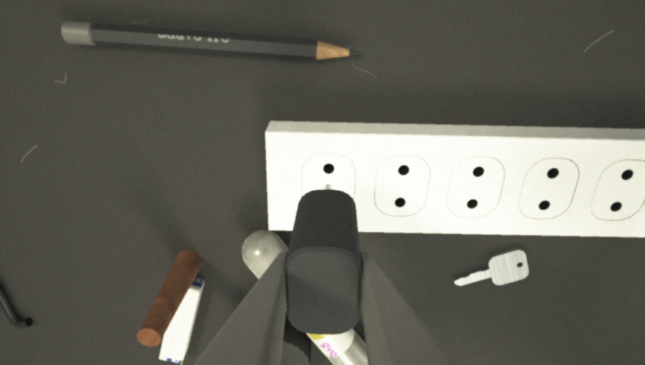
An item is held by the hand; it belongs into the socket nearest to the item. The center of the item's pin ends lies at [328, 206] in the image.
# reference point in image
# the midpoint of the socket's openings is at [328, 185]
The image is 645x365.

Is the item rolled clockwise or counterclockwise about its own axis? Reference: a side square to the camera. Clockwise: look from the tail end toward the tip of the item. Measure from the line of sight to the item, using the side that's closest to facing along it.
counterclockwise

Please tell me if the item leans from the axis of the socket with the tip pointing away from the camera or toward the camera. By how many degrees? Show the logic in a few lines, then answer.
If it were straight, the item would be seen about 27° from end-on
It's seen about 27° from end-on
Its tail end leans 27 - 27 = 0°
So: 0 deg

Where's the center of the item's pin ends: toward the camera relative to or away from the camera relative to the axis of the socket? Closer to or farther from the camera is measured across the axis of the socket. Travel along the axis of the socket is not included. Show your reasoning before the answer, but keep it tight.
Tip at [328, 206], socket at [328, 185]
Gap along the axis ≈ 30.8 mm
Pushed straight in, it lands at [327, 180]
Its miss has a component of 5.1 px toward the camera
Scale that way ≈ 1.71 px/mm
Offset = 5.1 / 1.71 = 3.0 mm
So: toward

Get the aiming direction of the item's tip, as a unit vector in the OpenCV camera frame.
[0.04, -0.40, 0.92]

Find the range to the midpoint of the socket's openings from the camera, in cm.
21.7 cm

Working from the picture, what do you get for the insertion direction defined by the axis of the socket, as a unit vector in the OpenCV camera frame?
[0.00, -0.40, 0.92]
